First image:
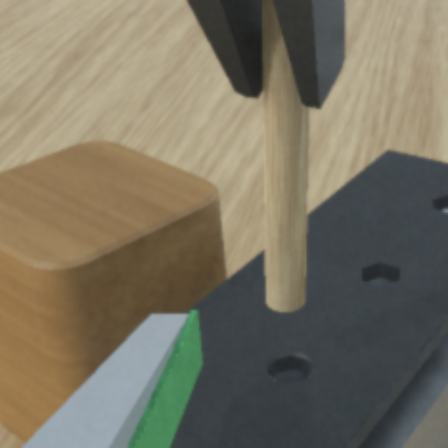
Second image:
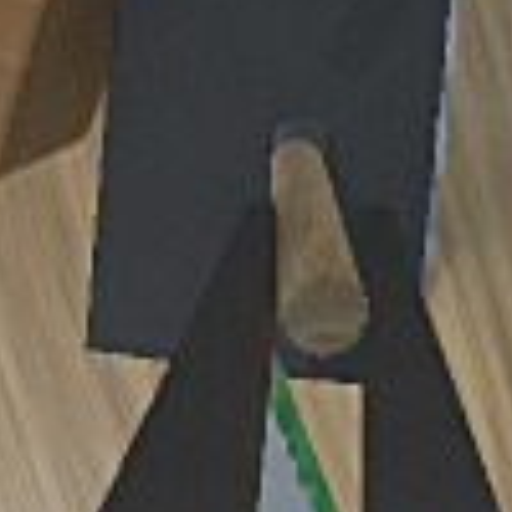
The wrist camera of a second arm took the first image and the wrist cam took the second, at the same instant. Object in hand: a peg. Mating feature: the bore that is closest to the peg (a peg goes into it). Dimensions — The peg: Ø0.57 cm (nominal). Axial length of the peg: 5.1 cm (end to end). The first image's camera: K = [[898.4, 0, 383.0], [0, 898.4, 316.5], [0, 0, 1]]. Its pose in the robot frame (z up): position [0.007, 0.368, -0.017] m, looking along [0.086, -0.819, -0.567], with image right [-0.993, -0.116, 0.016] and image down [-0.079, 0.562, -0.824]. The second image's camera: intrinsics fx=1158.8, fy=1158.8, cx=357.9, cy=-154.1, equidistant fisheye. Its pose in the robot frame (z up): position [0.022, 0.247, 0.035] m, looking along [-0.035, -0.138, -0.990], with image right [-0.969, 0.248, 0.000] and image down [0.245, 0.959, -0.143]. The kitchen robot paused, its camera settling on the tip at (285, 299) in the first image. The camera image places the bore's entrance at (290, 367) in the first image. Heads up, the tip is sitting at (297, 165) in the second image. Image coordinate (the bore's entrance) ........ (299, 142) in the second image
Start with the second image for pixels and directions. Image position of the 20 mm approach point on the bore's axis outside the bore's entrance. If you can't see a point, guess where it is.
(290, 163)

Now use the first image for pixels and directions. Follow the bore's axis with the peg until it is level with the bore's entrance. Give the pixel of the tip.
(289, 371)

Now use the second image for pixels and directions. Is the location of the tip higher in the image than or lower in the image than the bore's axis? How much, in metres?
Lower, 0.0011 m

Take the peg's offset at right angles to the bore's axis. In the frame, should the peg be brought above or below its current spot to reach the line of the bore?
Above

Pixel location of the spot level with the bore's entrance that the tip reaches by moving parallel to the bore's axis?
(303, 151)

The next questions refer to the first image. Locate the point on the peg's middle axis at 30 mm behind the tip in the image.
(286, 110)

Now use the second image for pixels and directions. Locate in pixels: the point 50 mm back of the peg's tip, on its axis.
(323, 311)

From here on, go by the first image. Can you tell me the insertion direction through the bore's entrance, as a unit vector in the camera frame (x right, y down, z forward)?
[-0.02, 0.82, 0.57]

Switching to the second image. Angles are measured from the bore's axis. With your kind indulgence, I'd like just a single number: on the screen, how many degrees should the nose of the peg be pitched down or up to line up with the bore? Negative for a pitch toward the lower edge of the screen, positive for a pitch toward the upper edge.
-4°

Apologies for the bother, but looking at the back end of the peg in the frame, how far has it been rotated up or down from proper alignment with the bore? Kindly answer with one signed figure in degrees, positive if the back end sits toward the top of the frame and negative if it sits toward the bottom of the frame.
-4°
